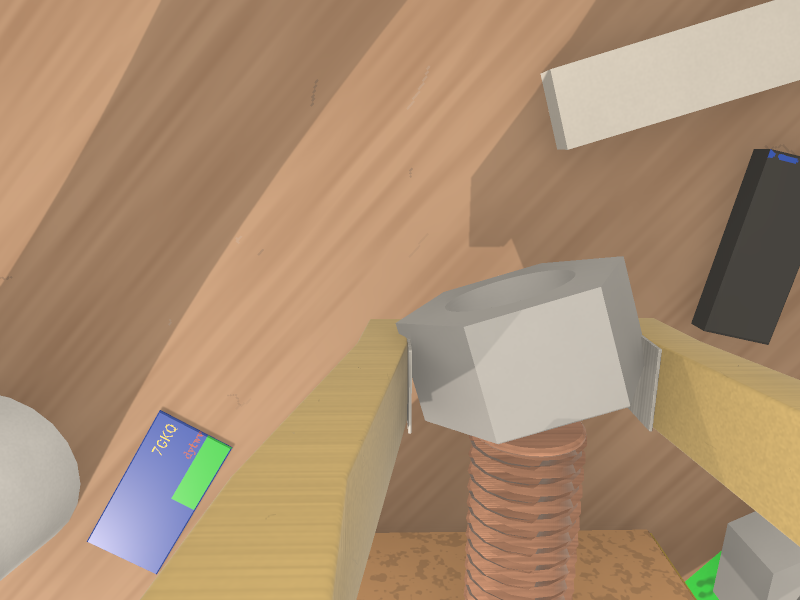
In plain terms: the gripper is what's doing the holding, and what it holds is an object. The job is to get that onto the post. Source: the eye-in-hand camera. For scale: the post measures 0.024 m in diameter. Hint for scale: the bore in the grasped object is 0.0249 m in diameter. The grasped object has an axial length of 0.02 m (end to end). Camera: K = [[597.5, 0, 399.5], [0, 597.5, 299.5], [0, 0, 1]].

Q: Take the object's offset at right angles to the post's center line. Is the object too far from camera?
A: No
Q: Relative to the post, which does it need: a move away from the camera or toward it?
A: away
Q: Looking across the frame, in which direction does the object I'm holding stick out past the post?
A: To the right.
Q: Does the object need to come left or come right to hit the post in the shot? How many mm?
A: Left, 1.1 mm
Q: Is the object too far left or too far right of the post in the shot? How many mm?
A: Right, 1.1 mm
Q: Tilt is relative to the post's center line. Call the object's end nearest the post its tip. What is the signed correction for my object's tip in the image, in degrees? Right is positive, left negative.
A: -18°
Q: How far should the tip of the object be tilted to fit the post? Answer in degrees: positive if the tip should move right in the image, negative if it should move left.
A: -18°
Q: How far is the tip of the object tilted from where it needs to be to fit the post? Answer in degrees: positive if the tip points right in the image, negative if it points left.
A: +18°
